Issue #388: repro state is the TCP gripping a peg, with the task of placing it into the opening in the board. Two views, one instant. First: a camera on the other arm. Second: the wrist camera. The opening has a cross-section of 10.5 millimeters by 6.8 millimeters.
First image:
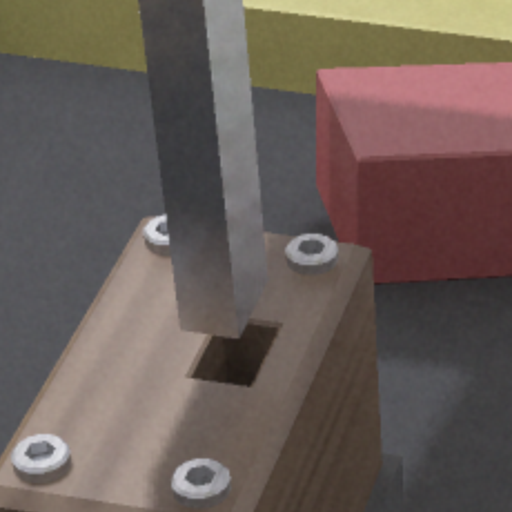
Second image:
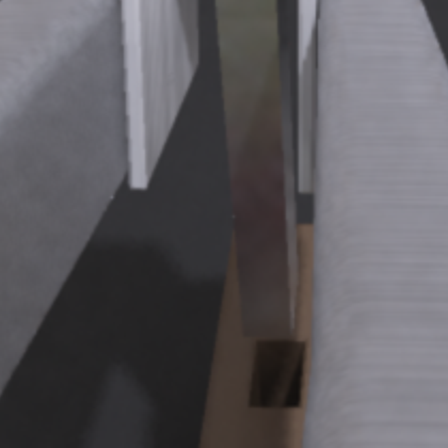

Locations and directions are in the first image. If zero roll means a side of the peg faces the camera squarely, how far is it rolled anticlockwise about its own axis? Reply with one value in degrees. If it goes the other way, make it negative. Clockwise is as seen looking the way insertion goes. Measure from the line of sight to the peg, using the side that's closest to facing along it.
-22

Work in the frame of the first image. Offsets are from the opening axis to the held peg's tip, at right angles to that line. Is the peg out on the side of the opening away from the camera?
No

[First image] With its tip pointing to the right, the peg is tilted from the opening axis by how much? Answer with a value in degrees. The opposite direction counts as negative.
0
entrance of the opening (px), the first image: (234, 349)
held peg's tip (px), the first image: (224, 305)
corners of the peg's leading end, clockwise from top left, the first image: (211, 273), (268, 281), (238, 338), (180, 330)
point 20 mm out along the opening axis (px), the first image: (218, 197)
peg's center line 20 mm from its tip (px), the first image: (207, 144)
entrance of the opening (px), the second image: (277, 370)
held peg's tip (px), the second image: (271, 306)
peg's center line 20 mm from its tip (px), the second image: (264, 199)
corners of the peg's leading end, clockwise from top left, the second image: (251, 275), (297, 276), (291, 338), (242, 336)
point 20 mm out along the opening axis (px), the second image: (271, 270)
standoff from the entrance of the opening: 8.9 mm
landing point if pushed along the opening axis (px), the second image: (273, 348)
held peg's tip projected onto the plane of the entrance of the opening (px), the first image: (231, 370)
